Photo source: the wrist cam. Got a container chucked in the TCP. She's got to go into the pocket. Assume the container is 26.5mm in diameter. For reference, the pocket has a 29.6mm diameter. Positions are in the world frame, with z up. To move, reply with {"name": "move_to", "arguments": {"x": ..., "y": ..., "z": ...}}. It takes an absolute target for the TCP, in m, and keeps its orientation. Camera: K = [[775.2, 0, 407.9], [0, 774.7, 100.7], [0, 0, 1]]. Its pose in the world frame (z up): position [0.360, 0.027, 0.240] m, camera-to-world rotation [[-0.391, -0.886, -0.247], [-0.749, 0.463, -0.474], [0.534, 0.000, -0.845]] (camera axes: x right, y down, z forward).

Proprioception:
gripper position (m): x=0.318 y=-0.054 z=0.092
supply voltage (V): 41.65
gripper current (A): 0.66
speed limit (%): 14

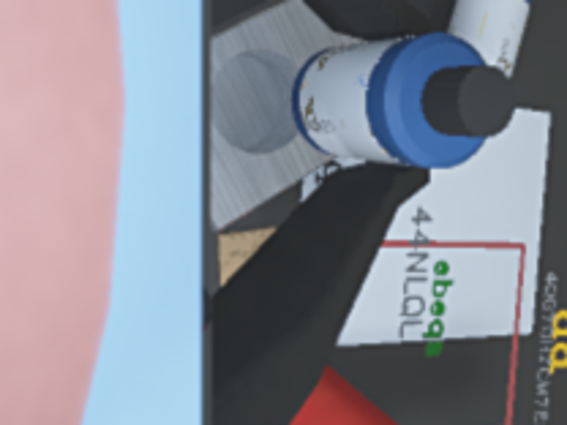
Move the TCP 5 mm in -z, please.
{"name": "move_to", "arguments": {"x": 0.318, "y": -0.054, "z": 0.087}}

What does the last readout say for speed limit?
14%

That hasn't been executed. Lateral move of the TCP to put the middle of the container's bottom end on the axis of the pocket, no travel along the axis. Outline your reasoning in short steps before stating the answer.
Now at x=0.318 y=-0.054 z=0.092
Move by x=0.002 y=0.004 z=0.000
x: 0.318 + 0.002 = 0.320
y: -0.054 + 0.004 = -0.050
z: 0.092 + 0.000 = 0.092
Answer: {"name": "move_to", "arguments": {"x": 0.320, "y": -0.050, "z": 0.092}}
